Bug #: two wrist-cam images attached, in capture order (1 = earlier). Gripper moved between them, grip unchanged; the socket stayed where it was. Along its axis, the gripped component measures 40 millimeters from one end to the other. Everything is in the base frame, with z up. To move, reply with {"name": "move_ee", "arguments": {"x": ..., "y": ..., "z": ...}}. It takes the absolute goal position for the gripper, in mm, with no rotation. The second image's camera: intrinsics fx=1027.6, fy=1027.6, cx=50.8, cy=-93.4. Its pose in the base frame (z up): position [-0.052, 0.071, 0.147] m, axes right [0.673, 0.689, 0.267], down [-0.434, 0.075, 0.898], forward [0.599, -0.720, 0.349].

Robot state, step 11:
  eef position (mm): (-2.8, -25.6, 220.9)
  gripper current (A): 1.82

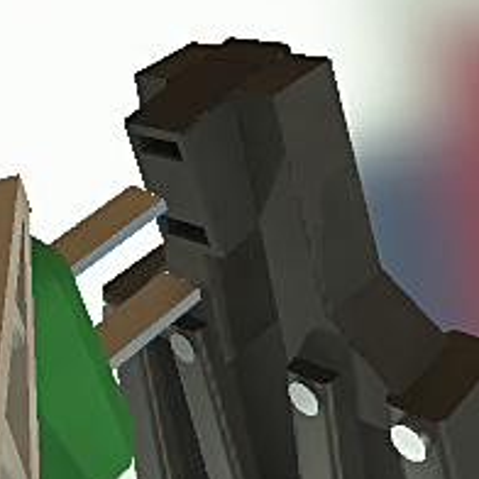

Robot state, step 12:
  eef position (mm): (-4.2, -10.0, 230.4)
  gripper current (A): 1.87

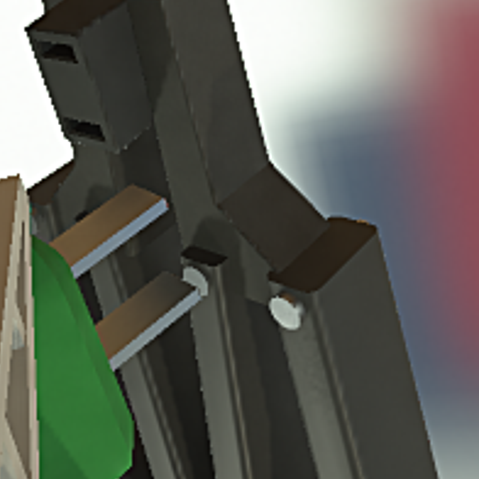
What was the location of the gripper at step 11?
(-2.8, -25.6, 220.9)
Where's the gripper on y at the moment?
-10.0 mm
